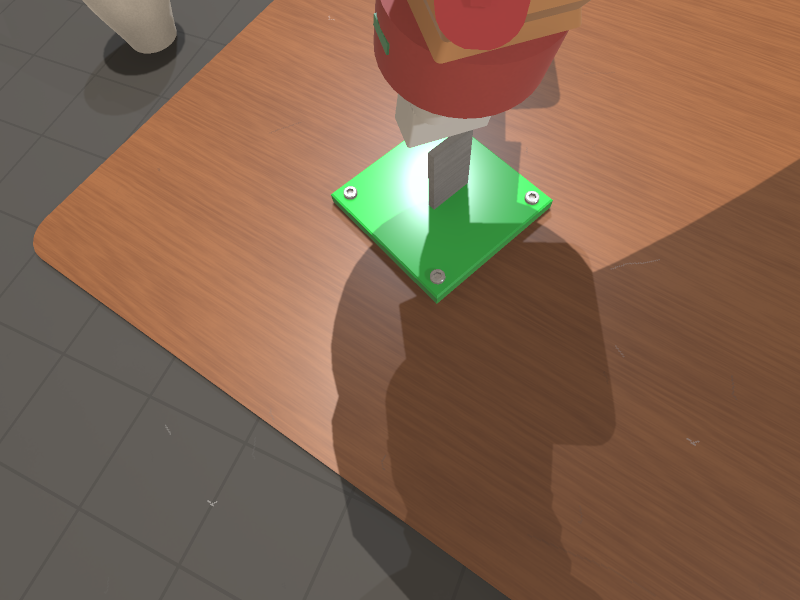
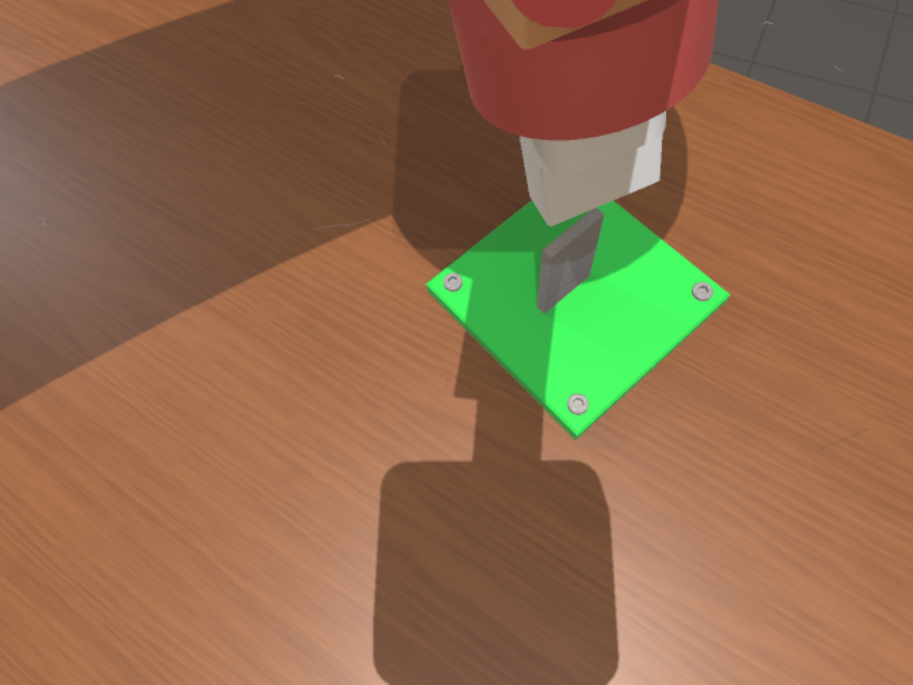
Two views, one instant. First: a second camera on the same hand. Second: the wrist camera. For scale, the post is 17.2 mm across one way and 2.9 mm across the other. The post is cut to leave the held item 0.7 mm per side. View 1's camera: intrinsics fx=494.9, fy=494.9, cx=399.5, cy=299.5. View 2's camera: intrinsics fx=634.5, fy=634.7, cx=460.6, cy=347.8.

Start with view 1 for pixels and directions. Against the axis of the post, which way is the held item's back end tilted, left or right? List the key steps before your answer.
Leading end at x=441, y=121
20 mm back along its center line: x=454, y=74
If it were straight, that would be at x=442, y=64
The difference has a component of 12.5 px right
At about 3.92 px/mm, that's 12.5 / 3.92 = 3.2 mm
Its back end leans asin(3.2 / 20) = 9° that way, so its leading end points left
Answer: Right

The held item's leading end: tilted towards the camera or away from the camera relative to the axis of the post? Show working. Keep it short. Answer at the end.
If it were straight, the held item would be seen about 43° from end-on
It's seen about 35° from end-on
Its back end leans 43 - 35 = 8° towards the camera, so its leading end points away from the camera
Answer: Away

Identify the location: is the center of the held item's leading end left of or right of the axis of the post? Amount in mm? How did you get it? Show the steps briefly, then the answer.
Leading end at x=441, y=121, post at x=450, y=140
Gap along the axis ≈ 11.8 mm
Pushed straight on, it lands at x=440, y=148
Its miss has a component of 9.7 px left
Scale that way ≈ 3.17 px/mm
Offset = 9.7 / 3.17 = 3.1 mm
Answer: Left, 3.1 mm

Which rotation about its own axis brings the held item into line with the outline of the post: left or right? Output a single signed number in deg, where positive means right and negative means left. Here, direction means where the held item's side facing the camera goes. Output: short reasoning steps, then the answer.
Across its leading end, its midline runs from x=400, y=132 to x=480, y=109
Matched to the post, that would run from x=408, y=145 to x=472, y=98
So it's rolled about 20° left
Answer: 20

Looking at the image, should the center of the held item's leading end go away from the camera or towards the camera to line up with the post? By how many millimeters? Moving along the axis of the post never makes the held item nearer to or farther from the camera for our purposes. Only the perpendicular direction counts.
Away, 3.2 mm

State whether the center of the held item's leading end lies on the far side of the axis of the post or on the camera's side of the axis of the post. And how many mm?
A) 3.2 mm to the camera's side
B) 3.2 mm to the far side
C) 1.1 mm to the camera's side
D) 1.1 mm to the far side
A

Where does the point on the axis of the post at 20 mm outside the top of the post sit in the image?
x=452, y=90

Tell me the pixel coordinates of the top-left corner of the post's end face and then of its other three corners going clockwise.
x=427, y=152, x=467, y=122, x=473, y=127, x=434, y=157

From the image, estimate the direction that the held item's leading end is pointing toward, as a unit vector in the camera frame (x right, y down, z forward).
[-0.09, 0.25, 0.97]

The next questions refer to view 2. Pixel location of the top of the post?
x=573, y=231

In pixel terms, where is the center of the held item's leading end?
x=593, y=188

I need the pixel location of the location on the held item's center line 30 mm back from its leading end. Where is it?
x=586, y=62

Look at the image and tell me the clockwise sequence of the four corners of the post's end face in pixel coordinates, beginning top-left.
x=542, y=249, x=595, y=206, x=604, y=214, x=551, y=257

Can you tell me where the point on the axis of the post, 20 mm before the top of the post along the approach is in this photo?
x=583, y=175

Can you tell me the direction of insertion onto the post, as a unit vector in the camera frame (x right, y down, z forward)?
[0.06, 0.40, 0.92]

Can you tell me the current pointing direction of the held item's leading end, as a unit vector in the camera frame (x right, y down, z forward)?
[0.21, 0.53, 0.82]

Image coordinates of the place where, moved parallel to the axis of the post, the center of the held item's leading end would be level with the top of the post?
x=587, y=220
